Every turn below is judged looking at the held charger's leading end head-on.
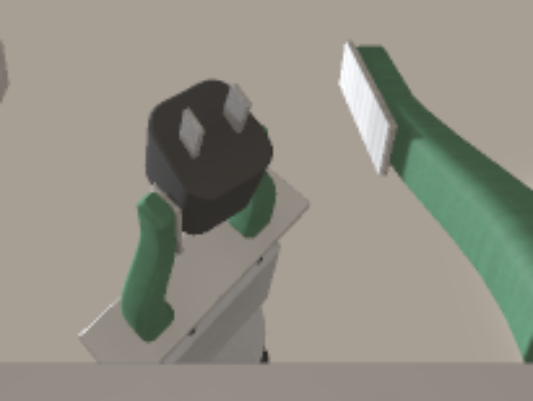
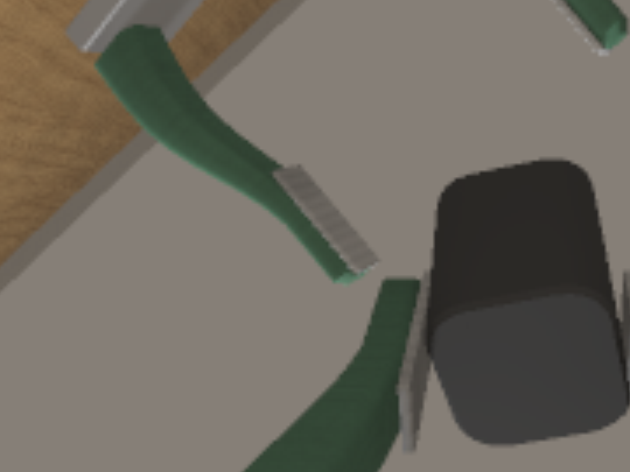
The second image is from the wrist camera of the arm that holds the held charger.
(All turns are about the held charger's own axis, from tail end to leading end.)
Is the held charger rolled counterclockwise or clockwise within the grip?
clockwise

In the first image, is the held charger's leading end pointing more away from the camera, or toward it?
toward

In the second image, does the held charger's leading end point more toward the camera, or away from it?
away

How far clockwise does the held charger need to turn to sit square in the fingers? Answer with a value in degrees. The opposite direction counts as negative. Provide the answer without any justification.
-12
